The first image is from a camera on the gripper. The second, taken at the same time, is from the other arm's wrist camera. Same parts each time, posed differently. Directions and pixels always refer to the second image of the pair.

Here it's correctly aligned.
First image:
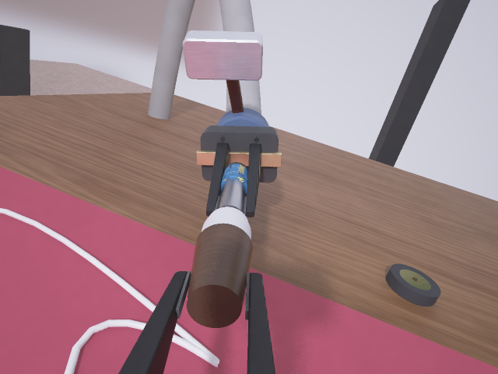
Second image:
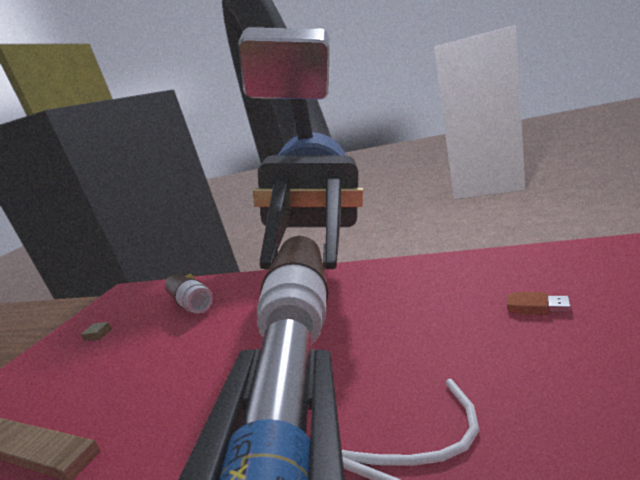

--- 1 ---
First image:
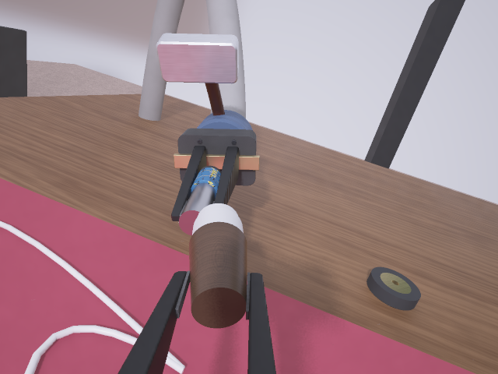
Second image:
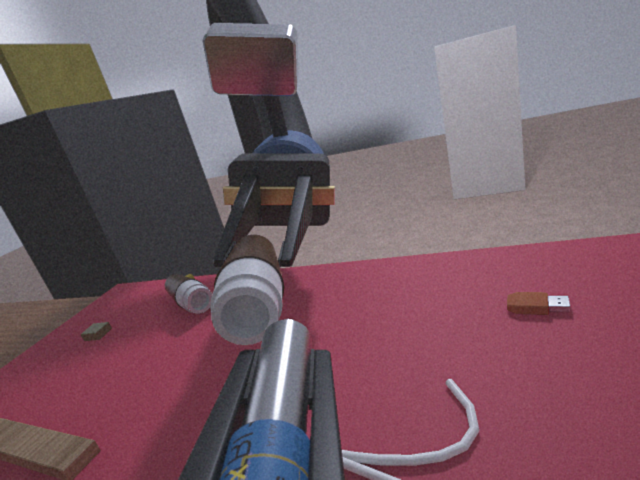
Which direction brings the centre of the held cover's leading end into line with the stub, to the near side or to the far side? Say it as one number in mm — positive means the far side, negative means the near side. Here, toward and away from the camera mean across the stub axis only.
+1
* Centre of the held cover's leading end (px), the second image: [245, 316]
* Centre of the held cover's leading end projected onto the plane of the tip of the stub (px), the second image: [241, 328]
